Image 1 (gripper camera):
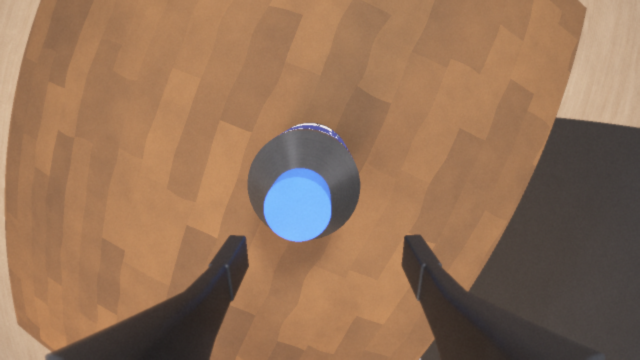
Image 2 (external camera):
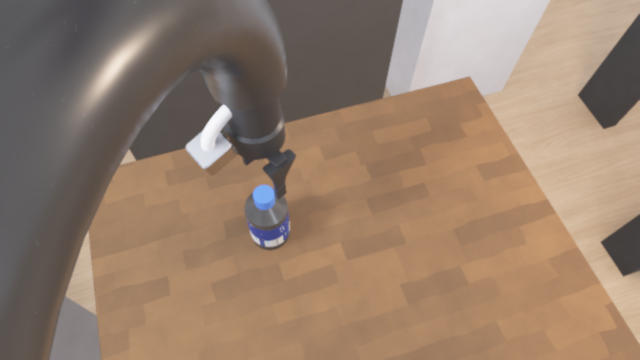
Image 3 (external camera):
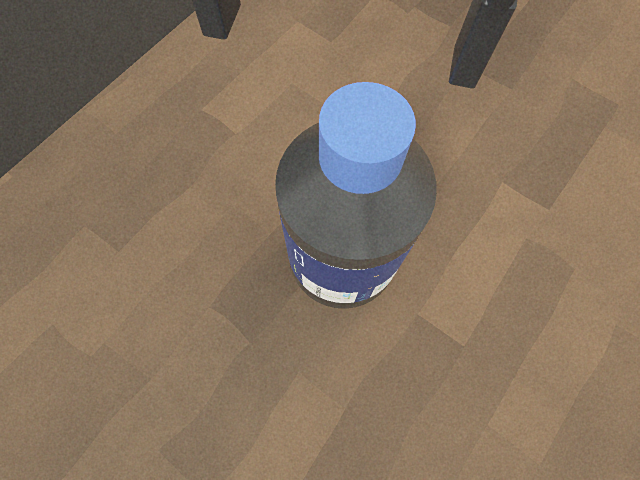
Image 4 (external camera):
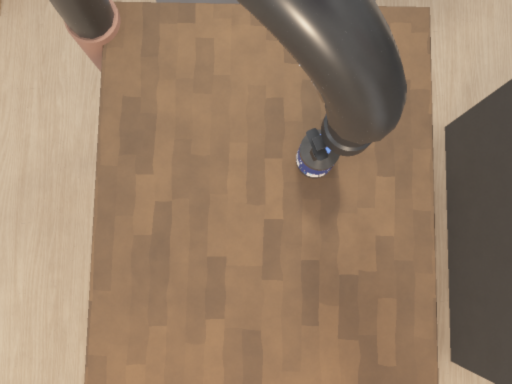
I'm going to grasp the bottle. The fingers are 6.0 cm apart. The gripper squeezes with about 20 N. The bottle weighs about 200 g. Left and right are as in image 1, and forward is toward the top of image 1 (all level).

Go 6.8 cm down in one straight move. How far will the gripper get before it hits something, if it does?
About 4.1 cm
